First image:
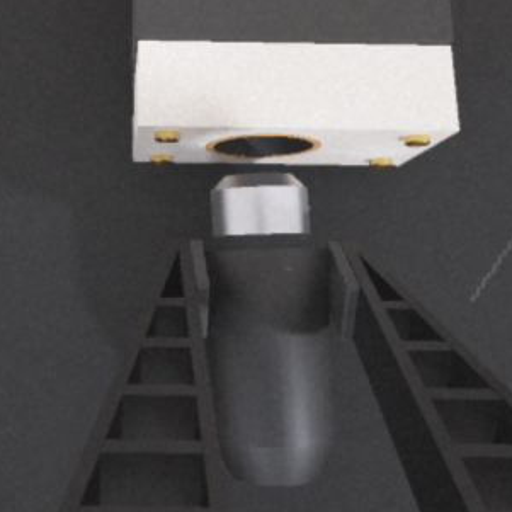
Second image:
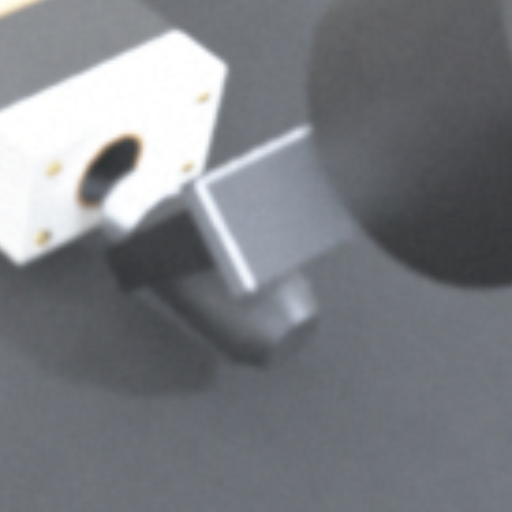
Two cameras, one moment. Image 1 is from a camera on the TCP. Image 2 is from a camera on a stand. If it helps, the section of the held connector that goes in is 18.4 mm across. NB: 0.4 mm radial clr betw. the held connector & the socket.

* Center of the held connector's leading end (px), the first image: [257, 176]
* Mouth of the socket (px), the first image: [262, 146]
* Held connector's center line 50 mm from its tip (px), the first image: [273, 451]
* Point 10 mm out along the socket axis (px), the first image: [264, 198]
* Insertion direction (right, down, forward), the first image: [0.01, -0.96, 0.28]
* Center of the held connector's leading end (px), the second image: [121, 193]
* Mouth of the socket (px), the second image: [110, 169]
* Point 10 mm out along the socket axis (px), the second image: [139, 193]
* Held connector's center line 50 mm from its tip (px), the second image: [279, 330]
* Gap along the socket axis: 5.2 mm
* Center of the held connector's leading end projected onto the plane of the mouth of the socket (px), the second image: [106, 181]
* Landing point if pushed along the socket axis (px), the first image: [256, 150]
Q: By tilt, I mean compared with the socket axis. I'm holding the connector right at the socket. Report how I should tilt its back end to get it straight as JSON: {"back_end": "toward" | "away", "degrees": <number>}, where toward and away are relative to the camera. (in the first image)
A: {"back_end": "toward", "degrees": 4}
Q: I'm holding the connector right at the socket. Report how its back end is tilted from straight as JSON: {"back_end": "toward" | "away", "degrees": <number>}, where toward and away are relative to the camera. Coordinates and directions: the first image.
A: {"back_end": "away", "degrees": 4}
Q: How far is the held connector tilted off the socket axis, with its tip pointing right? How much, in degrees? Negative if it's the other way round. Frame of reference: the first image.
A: -1
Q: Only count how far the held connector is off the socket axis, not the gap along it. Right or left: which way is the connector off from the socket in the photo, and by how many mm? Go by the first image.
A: Left, 1.2 mm
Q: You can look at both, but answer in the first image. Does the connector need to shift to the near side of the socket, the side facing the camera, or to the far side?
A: near
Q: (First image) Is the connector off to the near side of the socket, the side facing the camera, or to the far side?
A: far
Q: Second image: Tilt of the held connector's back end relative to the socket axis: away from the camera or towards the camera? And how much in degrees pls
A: Away, 5°
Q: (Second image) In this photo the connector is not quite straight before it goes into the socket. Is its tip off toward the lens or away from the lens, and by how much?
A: Toward the lens, 5°
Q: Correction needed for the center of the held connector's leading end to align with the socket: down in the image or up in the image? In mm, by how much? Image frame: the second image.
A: Up, 2.6 mm
